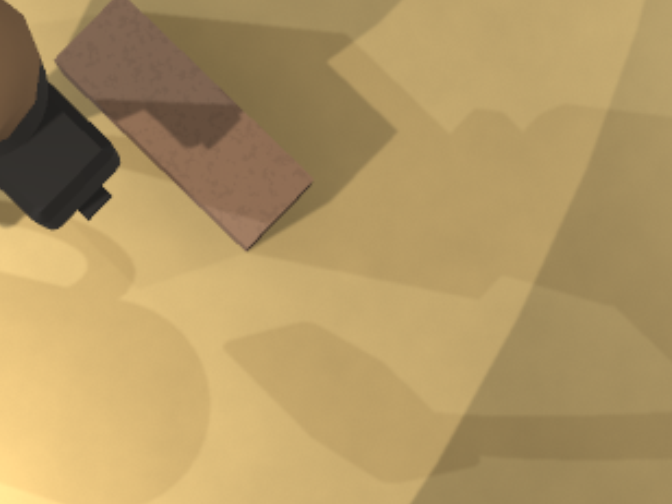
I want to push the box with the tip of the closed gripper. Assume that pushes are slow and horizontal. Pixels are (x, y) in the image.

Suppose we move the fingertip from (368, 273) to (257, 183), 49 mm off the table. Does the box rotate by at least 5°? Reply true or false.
false
